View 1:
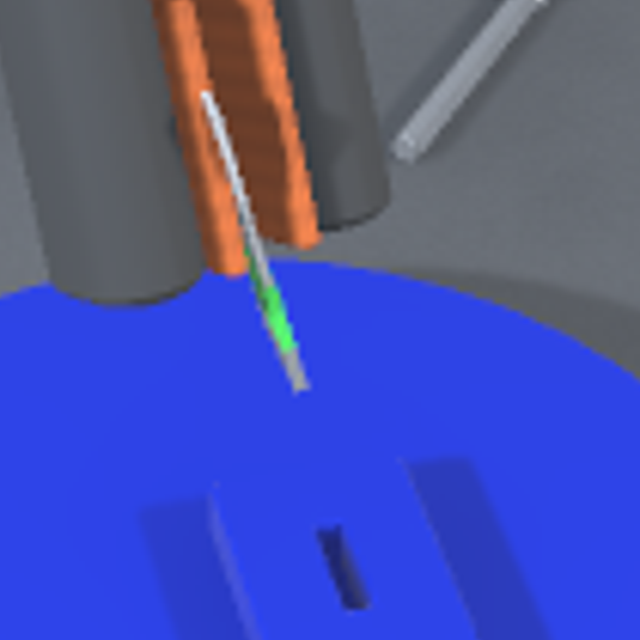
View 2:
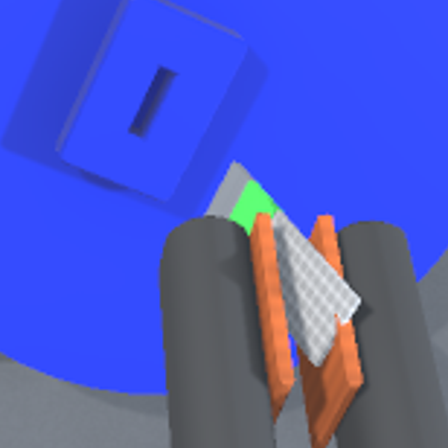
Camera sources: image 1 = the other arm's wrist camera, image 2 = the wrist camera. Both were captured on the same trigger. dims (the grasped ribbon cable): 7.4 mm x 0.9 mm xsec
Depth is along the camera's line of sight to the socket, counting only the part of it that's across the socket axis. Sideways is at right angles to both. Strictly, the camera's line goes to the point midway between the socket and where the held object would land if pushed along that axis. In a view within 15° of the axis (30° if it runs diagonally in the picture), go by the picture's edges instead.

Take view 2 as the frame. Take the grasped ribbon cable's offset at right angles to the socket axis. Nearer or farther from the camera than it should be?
farther
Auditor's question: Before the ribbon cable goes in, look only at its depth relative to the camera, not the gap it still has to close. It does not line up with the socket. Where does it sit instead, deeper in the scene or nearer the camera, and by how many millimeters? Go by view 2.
Deeper in the scene, 4.7 mm
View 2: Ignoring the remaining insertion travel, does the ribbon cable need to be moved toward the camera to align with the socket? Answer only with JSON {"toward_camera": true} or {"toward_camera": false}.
{"toward_camera": true}
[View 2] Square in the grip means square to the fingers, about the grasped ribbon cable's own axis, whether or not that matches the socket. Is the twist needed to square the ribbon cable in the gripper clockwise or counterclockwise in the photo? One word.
counterclockwise
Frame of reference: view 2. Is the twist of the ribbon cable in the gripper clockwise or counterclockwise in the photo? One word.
clockwise
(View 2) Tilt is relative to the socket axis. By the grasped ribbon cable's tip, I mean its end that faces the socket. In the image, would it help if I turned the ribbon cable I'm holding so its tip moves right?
Yes
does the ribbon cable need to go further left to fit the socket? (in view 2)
yes
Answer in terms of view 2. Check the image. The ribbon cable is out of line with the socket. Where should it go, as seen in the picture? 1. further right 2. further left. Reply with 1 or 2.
2
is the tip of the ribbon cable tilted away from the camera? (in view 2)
no
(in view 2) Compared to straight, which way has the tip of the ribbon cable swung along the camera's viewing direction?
Toward the camera
